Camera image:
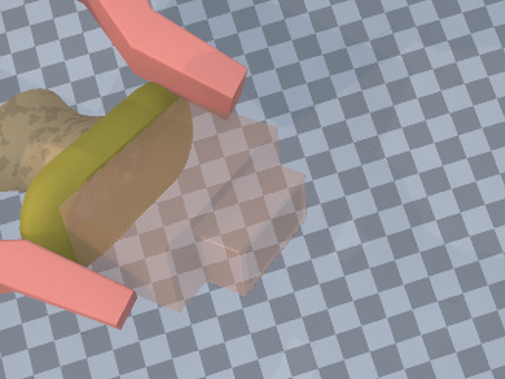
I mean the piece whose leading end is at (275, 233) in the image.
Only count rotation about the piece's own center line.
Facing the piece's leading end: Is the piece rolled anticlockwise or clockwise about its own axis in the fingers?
clockwise
